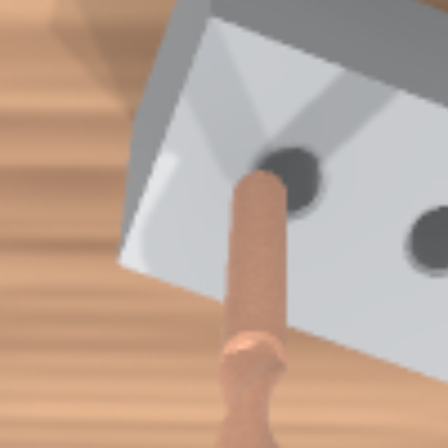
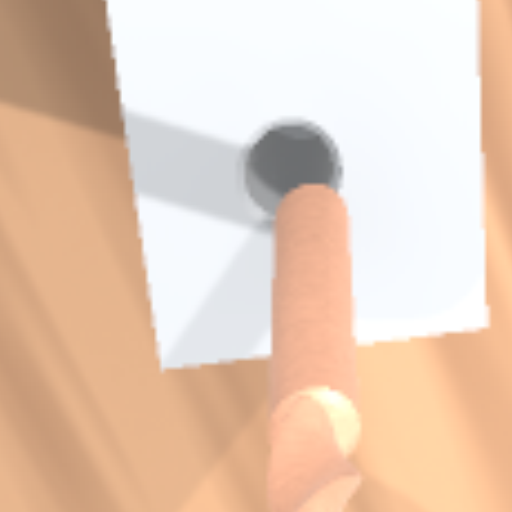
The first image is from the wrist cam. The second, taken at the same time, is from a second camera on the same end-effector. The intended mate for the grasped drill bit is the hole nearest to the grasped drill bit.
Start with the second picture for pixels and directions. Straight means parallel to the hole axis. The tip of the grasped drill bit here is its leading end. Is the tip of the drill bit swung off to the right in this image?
No.
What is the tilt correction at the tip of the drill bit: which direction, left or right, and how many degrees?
Right, 4°
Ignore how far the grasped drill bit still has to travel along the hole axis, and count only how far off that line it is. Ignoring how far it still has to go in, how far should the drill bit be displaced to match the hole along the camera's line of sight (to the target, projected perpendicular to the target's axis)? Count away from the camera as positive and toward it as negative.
-1.7 mm
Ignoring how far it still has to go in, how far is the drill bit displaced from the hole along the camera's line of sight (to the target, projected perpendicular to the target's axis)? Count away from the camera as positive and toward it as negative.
+1.7 mm
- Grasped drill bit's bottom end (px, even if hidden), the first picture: [259, 196]
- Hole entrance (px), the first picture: [289, 182]
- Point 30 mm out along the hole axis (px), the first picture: [314, 342]
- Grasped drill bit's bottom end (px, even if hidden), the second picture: [311, 219]
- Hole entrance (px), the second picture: [288, 174]
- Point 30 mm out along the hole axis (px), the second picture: [245, 386]
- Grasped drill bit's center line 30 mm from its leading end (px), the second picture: [314, 455]
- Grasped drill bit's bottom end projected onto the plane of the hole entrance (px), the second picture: [312, 208]
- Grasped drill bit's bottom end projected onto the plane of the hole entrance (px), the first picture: [258, 188]
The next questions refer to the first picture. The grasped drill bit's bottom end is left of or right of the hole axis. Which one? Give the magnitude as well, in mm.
Left, 2.5 mm
